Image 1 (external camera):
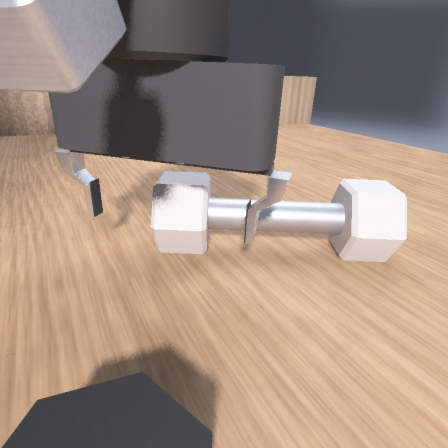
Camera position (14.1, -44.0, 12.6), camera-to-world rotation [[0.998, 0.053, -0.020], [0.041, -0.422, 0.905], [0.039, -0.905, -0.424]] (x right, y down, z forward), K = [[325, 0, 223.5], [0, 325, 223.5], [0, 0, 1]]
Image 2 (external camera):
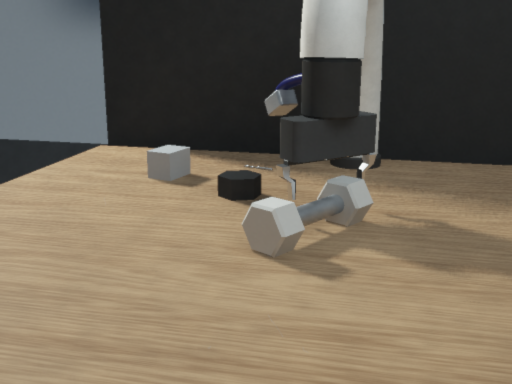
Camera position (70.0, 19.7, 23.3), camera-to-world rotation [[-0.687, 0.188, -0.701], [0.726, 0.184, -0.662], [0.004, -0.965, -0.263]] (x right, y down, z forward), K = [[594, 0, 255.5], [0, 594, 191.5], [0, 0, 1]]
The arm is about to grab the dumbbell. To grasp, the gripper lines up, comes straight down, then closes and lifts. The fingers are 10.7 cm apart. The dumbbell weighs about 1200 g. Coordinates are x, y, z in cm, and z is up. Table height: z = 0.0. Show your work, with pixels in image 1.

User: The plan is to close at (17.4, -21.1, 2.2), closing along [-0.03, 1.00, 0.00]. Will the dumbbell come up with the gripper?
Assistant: Open fingertips: (286, 258) and (266, 197)
Their height above the table: 2.2 cm
Way in: clear.
The fingers overlap it by 1.7 cm from their tips.
Width at the pads: 2.3 cm
Once gripped, the pads press on it head-on.
Weight: about 1200 g
Center of mass: (274, 216), 0.1 cm horizontally from the middle of where it's gripped
The pads can hold that.
Answer: Yes
